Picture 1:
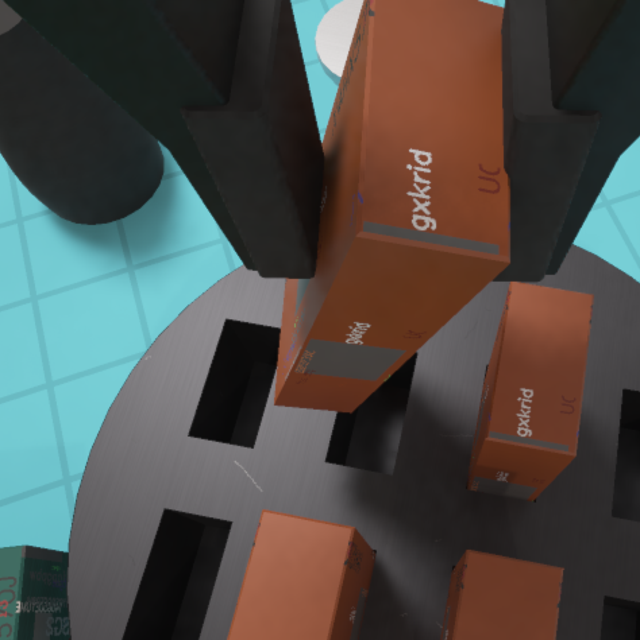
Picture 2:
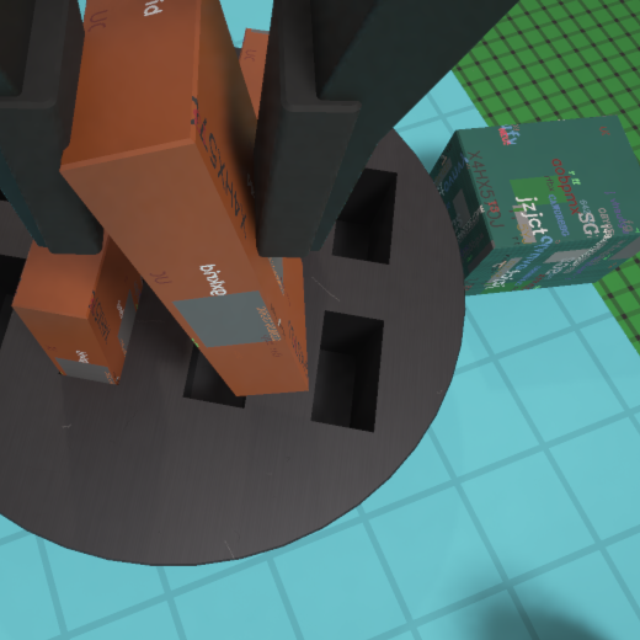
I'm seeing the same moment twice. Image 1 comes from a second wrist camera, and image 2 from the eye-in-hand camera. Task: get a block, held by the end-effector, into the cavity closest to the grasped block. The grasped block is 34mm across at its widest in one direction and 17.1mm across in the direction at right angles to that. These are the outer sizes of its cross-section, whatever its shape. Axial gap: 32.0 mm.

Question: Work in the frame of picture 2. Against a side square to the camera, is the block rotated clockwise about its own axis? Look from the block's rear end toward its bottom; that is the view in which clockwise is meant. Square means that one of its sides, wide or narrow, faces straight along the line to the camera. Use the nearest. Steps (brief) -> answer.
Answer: Across its bottom, its midline runs from [238, 332] to [303, 325]
Square to the camera, that would run from [241, 343] to [300, 314]
So it's rolled about 22° clockwise
So: yes
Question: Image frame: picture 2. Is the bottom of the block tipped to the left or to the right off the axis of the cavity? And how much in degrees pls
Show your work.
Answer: Bottom at [270, 328]
50 mm back along its center line: [212, 210]
If it were straight, that would be at [303, 222]
The difference has a component of 91.7 px to the left
At about 5.8 px/mm, that's 91.7 / 5.8 = 15.8 mm
Its rear end leans asin(15.8 / 50) = 18° that way, so its bottom points to the right
So: 18 deg right
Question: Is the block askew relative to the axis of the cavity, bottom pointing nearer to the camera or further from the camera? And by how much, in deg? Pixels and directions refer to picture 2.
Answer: 1 deg nearer
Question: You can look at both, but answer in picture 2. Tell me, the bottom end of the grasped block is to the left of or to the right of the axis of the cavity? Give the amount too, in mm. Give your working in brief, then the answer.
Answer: Bottom at [270, 328], cavity at [223, 346]
Gap along the axis ≈ 32.0 mm
Pushed straight in, it lands at [258, 367]
Its miss has a component of 38.5 px to the right
Scale that way ≈ 3.36 px/mm
Offset = 38.5 / 3.36 = 11.5 mm
So: 11.5 mm right
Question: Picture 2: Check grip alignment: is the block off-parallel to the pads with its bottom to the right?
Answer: yes
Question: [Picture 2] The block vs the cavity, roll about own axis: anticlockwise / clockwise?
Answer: anticlockwise
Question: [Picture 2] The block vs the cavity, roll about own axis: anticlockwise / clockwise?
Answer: anticlockwise
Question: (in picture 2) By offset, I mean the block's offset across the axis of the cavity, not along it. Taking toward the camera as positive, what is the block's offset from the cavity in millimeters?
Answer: 4.2 mm
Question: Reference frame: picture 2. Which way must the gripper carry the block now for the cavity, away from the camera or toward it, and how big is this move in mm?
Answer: Away from the camera, 4.2 mm.
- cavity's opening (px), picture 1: [372, 405]
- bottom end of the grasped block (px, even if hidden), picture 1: [318, 336]
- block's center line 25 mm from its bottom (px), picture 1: [339, 298]
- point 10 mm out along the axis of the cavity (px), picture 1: [369, 394]
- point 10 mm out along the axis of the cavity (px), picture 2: [225, 335]
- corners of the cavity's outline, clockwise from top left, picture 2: [204, 289], [262, 299], [244, 408], [182, 397]
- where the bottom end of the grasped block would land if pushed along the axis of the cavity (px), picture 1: [335, 382]
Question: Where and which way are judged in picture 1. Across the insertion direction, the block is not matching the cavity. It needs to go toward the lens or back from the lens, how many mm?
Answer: Toward the lens, 9.5 mm.
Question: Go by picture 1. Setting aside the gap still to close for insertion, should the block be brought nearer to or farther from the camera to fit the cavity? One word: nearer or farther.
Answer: nearer
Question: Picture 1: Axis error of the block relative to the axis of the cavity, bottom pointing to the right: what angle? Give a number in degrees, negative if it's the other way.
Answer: -15
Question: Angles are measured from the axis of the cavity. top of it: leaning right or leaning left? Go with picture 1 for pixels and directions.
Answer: right
